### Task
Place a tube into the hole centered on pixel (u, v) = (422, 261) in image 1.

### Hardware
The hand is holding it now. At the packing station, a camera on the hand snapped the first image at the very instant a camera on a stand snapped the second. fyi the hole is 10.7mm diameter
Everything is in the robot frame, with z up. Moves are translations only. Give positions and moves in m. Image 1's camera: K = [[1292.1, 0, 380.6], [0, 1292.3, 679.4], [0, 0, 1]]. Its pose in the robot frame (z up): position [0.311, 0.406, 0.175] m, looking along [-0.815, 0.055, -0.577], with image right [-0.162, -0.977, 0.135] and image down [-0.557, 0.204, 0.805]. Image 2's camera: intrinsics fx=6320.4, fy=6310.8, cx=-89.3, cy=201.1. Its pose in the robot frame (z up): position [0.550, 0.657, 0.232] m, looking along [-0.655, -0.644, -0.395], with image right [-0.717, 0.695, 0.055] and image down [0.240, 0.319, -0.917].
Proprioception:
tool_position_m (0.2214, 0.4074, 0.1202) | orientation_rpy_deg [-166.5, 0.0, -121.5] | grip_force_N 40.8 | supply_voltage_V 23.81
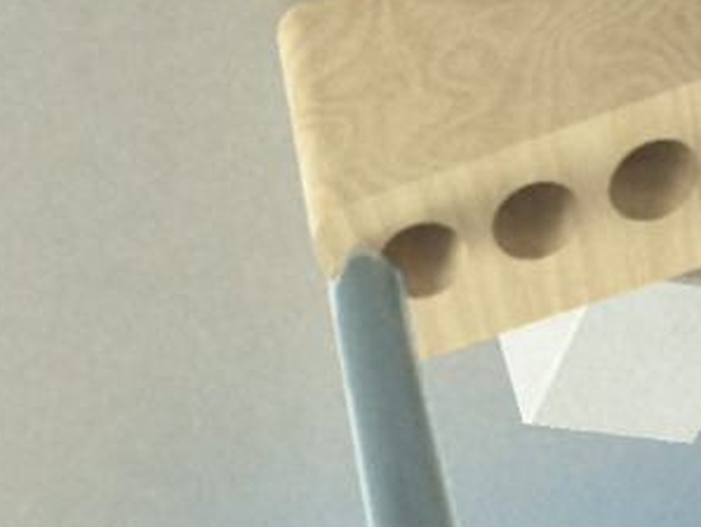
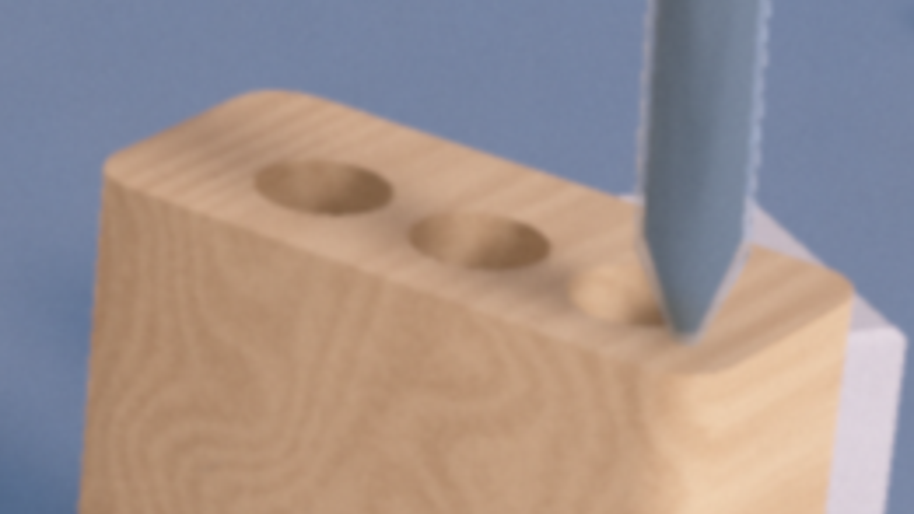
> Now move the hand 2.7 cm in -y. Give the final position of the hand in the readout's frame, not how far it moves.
(0.2214, 0.3804, 0.1202)
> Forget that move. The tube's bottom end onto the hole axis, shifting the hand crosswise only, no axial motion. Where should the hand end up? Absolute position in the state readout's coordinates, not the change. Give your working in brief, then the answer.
Now at (0.2214, 0.4074, 0.1202)
Move by (-0.0036, -0.0072, 0.0000)
x: 0.2214 - 0.0036 = 0.2178
y: 0.4074 - 0.0072 = 0.4002
z: 0.1202 + 0.0000 = 0.1202
Answer: (0.2178, 0.4002, 0.1202)
